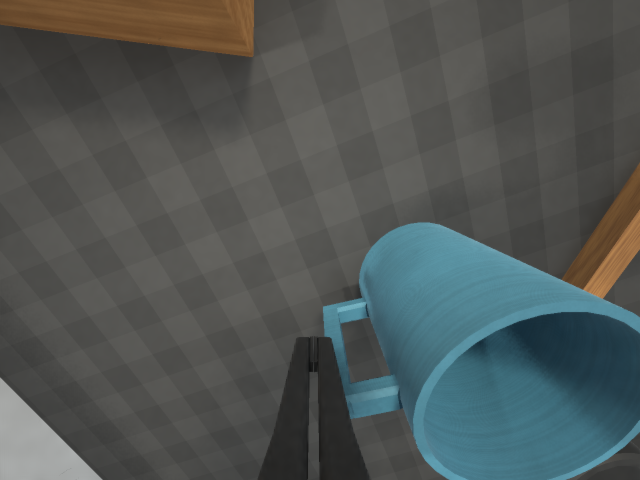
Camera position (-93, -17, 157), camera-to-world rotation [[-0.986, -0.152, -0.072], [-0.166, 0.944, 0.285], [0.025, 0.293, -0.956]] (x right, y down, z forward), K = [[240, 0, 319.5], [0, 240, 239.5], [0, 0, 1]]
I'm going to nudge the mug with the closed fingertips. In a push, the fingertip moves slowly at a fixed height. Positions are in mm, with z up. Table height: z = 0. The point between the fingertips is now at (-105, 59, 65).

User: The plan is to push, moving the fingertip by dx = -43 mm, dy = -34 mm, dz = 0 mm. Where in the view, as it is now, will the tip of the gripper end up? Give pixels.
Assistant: (423, 288)

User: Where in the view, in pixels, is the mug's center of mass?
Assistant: (435, 314)

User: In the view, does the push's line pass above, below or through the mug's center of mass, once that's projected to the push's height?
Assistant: Above it

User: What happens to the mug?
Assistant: It slides, and turns clockwise by about 25° (seen from above).

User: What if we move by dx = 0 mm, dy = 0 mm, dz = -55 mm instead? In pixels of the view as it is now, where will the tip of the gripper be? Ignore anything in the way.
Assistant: (313, 284)

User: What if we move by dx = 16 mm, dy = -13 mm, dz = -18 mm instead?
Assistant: (286, 290)

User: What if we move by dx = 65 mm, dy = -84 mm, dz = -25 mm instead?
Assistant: (198, 127)

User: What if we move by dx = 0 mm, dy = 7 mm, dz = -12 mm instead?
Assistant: (311, 336)

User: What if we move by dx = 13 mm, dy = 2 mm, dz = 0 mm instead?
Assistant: (284, 340)

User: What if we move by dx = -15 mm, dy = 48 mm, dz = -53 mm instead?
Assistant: (323, 346)

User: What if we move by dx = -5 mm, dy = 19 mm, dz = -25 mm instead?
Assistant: (316, 339)
